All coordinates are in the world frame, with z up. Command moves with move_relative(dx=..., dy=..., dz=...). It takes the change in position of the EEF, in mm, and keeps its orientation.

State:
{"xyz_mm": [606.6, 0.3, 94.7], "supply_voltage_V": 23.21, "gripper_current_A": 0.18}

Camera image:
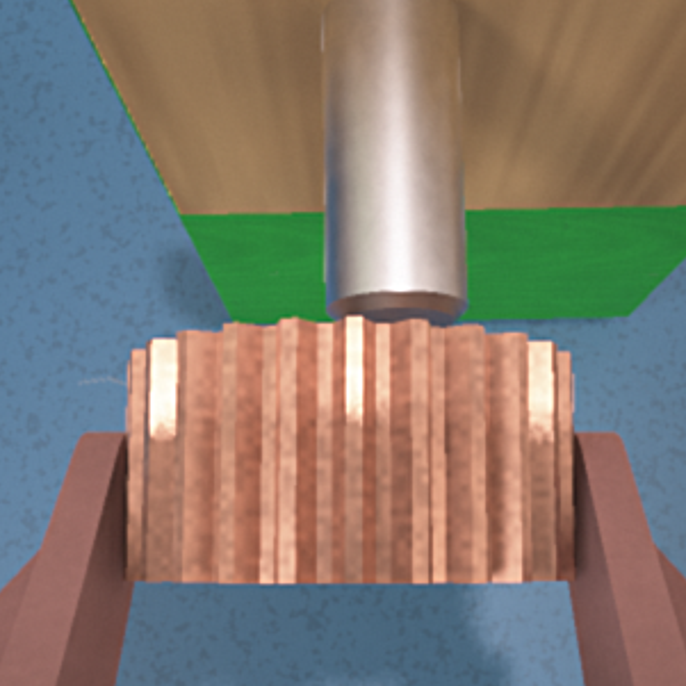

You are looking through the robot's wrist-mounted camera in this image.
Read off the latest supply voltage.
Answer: 23.21 V

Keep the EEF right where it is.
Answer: move_relative(dx=0.0, dy=0.0, dz=0.0)
